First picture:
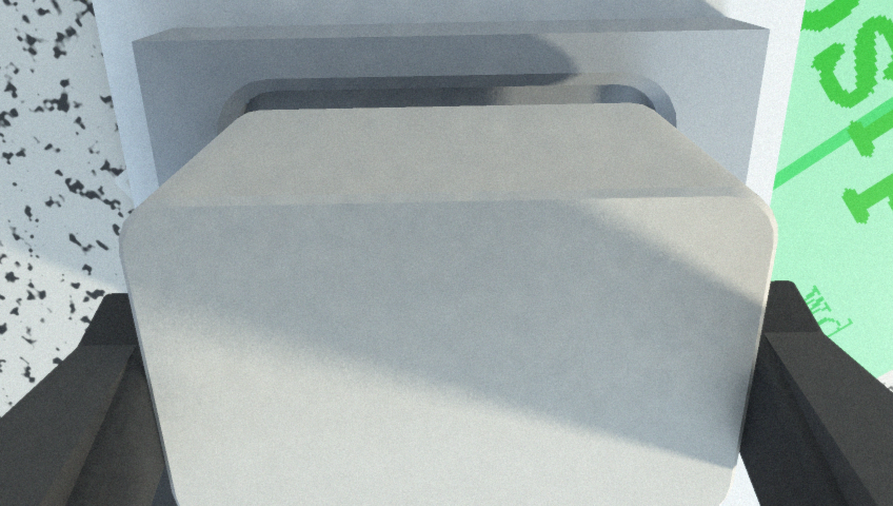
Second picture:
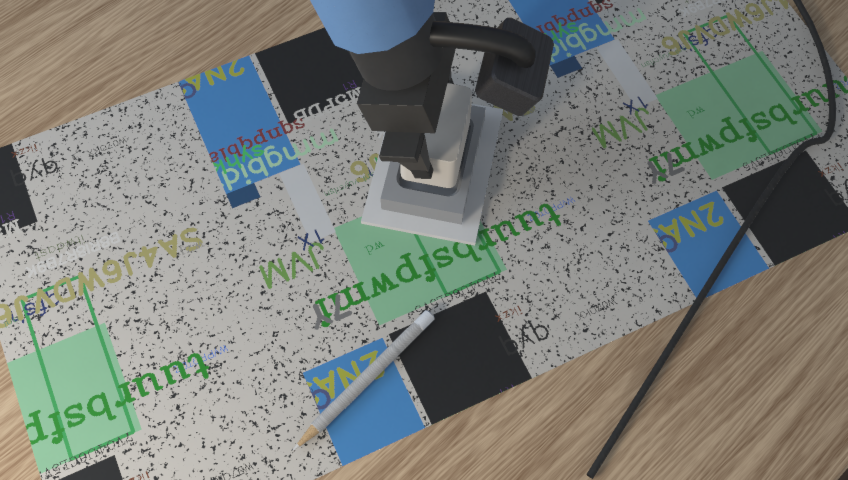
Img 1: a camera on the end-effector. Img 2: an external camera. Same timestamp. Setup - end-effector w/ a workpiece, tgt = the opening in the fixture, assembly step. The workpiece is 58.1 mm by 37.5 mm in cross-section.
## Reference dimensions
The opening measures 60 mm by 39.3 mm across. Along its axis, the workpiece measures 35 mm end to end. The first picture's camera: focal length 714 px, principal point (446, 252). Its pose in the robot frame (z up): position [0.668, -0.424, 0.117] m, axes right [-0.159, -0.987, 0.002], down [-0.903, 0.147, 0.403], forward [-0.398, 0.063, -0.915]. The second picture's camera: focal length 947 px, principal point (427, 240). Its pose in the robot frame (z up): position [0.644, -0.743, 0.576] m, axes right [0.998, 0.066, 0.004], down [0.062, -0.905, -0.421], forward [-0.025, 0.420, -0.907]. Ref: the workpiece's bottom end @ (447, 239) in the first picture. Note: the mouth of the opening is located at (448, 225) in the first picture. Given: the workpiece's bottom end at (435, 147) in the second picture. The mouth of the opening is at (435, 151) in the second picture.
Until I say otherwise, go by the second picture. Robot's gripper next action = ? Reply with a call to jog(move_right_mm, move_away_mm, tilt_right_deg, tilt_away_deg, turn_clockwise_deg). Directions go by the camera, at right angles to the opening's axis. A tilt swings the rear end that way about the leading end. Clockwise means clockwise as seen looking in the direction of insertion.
jog(-0.1, -0.1, 0, 0, 0)
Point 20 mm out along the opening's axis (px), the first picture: (449, 286)
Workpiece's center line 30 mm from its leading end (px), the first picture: (450, 353)
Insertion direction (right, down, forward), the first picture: [0.00, -0.40, 0.92]
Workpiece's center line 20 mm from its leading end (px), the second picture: (436, 131)
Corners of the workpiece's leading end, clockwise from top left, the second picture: (418, 107), (470, 116), (454, 188), (400, 178)
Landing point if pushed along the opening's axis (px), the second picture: (435, 151)
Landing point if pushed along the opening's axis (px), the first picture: (447, 224)
